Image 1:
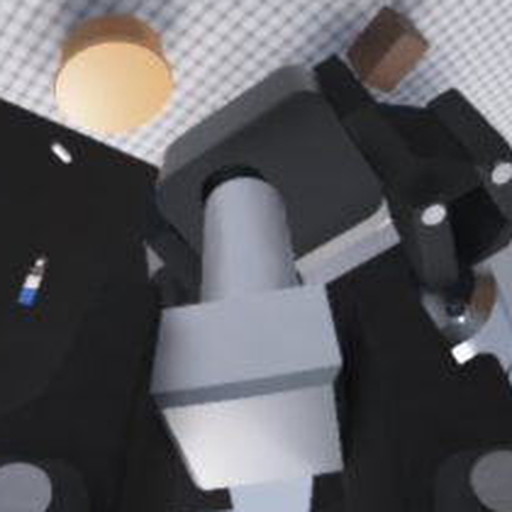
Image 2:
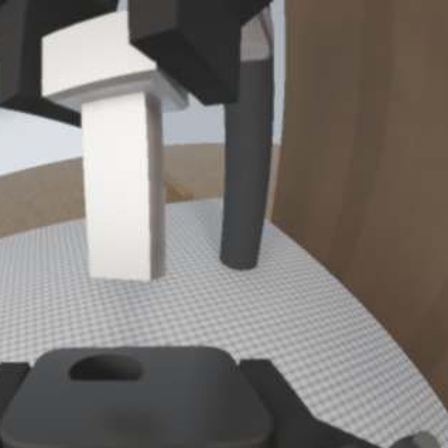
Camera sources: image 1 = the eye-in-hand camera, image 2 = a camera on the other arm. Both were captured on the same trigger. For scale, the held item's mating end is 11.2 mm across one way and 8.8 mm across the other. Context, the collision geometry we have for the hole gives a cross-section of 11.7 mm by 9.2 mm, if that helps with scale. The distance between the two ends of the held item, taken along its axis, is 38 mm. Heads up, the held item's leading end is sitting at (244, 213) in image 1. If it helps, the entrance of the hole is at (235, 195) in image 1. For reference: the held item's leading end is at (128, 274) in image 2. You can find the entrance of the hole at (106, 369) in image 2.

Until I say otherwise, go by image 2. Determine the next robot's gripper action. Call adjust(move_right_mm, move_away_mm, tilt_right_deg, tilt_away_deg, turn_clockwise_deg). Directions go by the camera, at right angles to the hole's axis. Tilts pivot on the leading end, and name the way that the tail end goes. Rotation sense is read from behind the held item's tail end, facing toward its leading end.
adjust(-3.8, -3.2, 1, 1, -24)
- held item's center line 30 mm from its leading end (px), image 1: (256, 378)
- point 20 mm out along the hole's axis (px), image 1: (239, 266)
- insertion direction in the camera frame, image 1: [-0.04, -0.56, 0.83]
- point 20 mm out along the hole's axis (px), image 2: (100, 236)
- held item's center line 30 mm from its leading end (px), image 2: (120, 78)
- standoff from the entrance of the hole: 14.1 mm
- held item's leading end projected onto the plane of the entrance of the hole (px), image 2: (129, 360)
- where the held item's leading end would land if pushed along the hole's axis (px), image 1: (241, 169)
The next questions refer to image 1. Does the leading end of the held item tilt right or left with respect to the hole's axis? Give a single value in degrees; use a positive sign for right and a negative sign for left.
0.2
